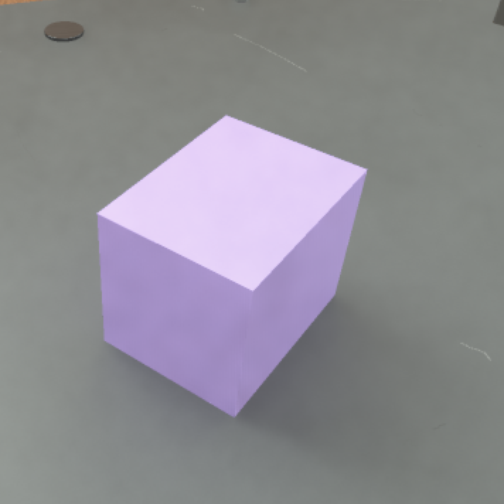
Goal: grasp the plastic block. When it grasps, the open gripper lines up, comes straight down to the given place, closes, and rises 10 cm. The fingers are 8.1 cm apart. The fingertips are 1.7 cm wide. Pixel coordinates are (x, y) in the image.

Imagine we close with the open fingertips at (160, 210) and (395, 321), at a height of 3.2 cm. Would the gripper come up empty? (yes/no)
no
